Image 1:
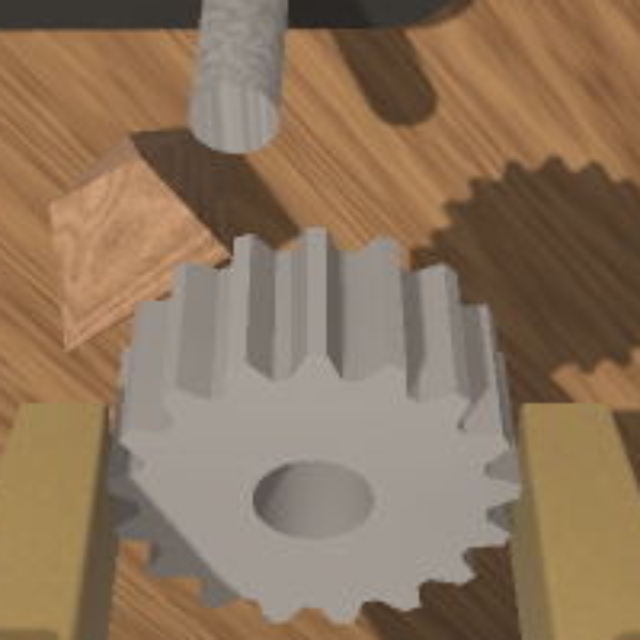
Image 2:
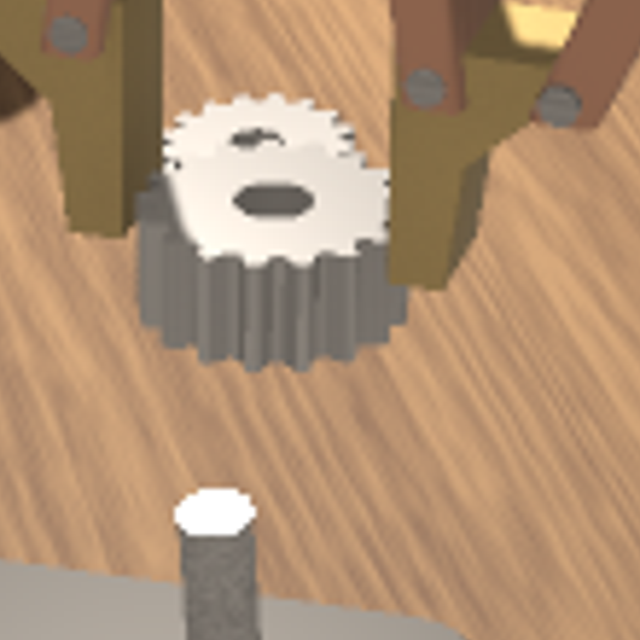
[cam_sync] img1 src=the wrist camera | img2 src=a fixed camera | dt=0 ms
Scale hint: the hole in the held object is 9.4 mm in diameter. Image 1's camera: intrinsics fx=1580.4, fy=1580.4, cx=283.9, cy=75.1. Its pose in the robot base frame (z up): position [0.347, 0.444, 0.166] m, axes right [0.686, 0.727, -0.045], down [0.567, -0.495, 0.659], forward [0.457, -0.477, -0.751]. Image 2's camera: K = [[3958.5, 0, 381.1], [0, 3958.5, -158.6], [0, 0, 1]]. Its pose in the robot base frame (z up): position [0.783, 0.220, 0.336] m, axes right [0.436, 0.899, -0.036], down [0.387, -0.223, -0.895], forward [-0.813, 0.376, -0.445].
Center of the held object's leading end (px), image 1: [312, 369]
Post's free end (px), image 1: [233, 120]
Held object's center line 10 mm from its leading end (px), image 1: [312, 463]
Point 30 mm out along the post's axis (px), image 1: [209, 360]
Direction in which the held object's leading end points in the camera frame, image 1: [0.01, -0.59, 0.81]
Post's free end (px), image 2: [215, 512]
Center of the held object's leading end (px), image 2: [273, 305]
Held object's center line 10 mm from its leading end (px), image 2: [273, 228]
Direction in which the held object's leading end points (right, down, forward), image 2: [-0.02, 0.93, 0.38]
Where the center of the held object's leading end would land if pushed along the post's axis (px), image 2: [285, 521]
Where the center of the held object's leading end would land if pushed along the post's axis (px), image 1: [322, 119]

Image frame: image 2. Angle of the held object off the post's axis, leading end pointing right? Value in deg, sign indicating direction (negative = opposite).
-3

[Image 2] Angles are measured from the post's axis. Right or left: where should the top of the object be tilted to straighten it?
left

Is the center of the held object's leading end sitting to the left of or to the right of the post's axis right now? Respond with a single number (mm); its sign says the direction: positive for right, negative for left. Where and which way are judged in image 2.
8.4

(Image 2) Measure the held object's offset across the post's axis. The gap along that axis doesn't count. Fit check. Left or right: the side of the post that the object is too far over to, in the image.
Right

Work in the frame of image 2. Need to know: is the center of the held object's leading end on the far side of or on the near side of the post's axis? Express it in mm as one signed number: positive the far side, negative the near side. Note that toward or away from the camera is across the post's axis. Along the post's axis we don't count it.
-2.7

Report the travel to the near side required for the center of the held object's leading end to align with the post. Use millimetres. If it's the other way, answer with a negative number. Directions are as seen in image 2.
-2.7

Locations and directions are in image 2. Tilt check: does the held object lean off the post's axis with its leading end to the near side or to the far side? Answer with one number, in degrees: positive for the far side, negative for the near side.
-4

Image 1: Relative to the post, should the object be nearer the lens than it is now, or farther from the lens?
Farther
